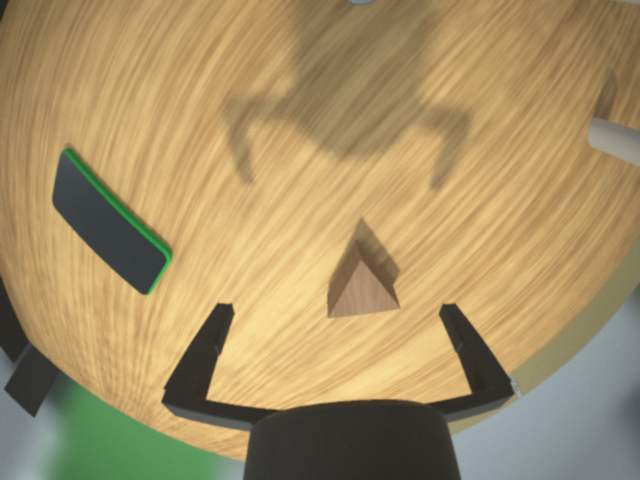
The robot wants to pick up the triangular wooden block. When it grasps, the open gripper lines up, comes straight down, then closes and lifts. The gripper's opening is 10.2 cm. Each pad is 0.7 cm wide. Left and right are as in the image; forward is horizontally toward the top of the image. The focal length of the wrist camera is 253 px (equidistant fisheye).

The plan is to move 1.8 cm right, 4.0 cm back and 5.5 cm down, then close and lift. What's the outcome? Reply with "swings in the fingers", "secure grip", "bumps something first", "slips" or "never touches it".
secure grip
